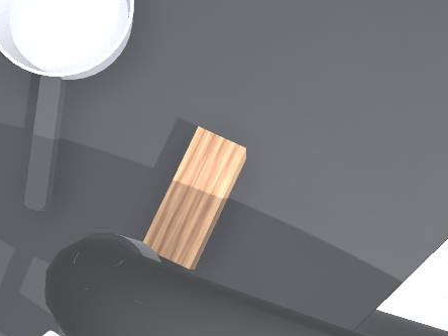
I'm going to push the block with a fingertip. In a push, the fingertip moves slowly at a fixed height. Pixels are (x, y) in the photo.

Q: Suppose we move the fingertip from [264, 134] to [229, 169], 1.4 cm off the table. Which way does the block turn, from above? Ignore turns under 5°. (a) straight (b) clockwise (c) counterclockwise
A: a
